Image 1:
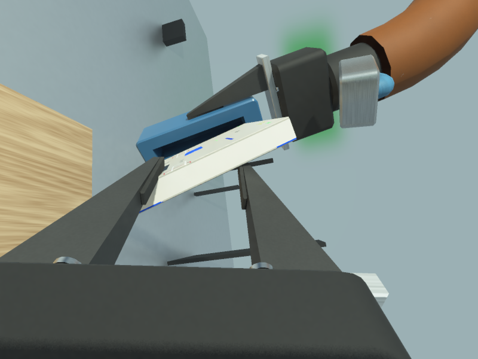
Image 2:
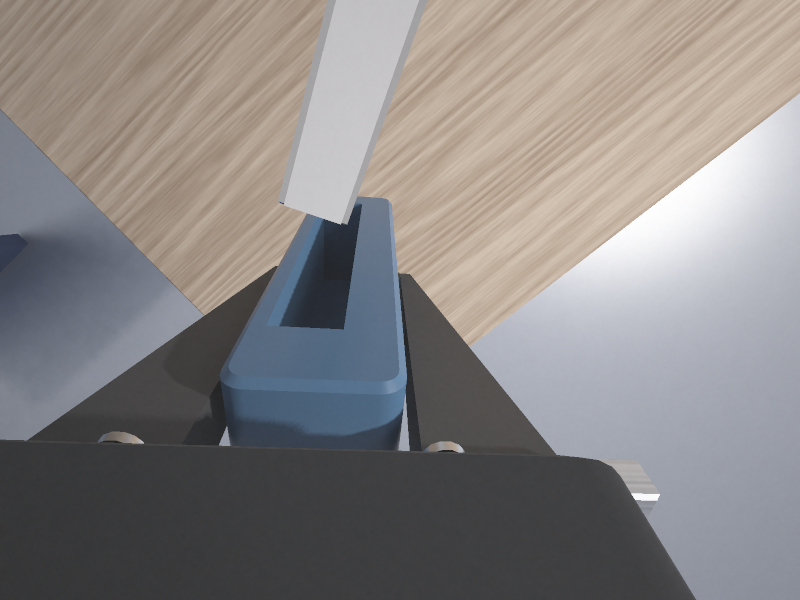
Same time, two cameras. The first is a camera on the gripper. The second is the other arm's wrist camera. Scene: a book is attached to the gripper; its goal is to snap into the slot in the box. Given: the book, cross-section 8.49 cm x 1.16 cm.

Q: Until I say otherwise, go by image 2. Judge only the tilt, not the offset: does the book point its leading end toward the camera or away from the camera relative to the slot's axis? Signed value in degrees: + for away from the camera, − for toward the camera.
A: 10

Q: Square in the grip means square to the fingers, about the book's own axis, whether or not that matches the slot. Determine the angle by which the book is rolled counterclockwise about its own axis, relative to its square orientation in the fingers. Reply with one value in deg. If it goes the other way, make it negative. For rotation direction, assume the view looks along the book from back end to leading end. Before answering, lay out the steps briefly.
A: Across its leading end, its midline runs from (310, 131) to (356, 149)
Square in the fingers, that would run from (314, 129) to (352, 151)
So it's rolled about 28° counterclockwise
Final answer: 28

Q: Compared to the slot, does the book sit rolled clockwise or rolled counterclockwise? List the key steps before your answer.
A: Across its leading end, its midline runs from (310, 131) to (356, 149)
Matched to the slot, that would run from (310, 131) to (355, 149)
So it's rolled about 2° counterclockwise
Final answer: Counterclockwise

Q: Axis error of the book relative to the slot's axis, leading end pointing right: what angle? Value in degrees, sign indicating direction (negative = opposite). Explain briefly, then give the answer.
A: Leading end at (333, 140)
20 mm back along its center line: (359, 53)
If it were straight, that would be at (334, 46)
The difference has a component of 25.0 px right
At about 4.55 px/mm, that's 25.0 / 4.55 = 5.5 mm
Its back end leans asin(5.5 / 20) = 16° that way, so its leading end points left
Final answer: -16

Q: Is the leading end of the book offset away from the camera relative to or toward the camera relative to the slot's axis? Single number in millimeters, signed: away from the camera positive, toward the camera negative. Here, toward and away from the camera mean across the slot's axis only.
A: 0.7

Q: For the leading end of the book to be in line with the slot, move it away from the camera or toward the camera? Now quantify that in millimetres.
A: Toward, 0.7 mm
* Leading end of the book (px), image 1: (201, 151)
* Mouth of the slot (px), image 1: (200, 139)
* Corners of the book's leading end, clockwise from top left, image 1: (149, 166), (244, 123), (249, 136), (156, 179)
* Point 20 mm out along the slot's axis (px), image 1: (201, 148)
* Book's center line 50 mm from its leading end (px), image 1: (205, 156)
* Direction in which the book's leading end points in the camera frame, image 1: [-0.20, -0.18, 0.96]
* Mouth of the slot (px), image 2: (330, 244)
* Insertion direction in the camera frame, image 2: [-0.08, 0.88, 0.46]
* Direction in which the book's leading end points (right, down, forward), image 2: [-0.37, 0.76, 0.54]
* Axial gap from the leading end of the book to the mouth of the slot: 26.7 mm
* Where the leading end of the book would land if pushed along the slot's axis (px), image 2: (332, 243)
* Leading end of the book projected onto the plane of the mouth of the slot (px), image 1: (199, 139)

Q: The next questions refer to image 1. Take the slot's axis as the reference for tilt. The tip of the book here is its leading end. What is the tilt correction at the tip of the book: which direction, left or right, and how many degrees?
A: Right, 3°
